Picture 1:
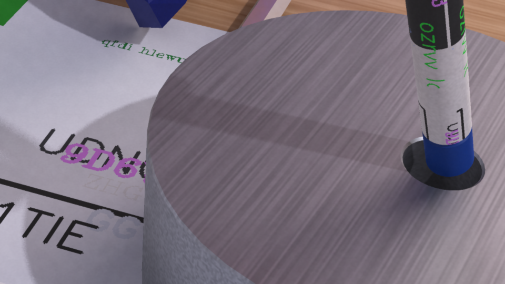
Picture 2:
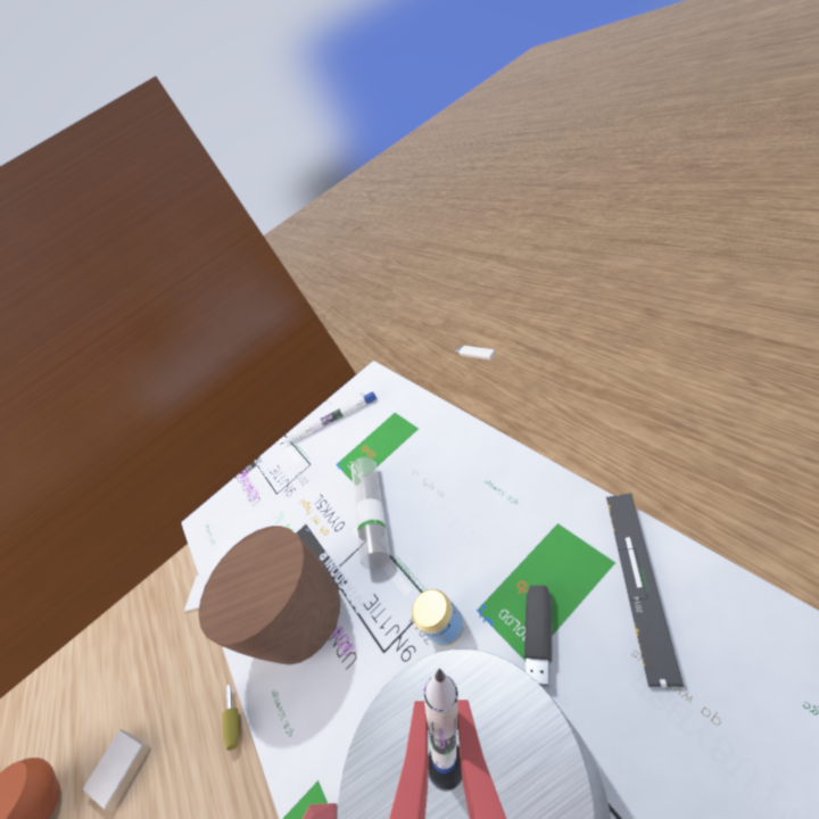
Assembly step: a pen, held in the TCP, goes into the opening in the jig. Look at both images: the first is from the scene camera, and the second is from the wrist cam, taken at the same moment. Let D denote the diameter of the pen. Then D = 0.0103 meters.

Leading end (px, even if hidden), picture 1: (450, 160)
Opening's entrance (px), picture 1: (442, 162)
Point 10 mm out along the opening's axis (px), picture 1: (452, 126)
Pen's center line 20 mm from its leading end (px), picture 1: (444, 99)
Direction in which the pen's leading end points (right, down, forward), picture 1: [0.21, 0.63, 0.75]
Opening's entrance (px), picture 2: (446, 764)
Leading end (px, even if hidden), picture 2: (444, 759)
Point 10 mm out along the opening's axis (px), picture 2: (437, 759)
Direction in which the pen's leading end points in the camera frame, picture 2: [0.06, 0.72, 0.69]
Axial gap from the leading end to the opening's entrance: 2 mm
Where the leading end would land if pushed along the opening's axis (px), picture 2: (445, 760)
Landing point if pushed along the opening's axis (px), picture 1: (448, 166)
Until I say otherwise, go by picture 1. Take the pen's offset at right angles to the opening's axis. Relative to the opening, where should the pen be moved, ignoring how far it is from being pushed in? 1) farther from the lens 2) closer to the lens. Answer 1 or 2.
1
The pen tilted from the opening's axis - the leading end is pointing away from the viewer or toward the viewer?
Away
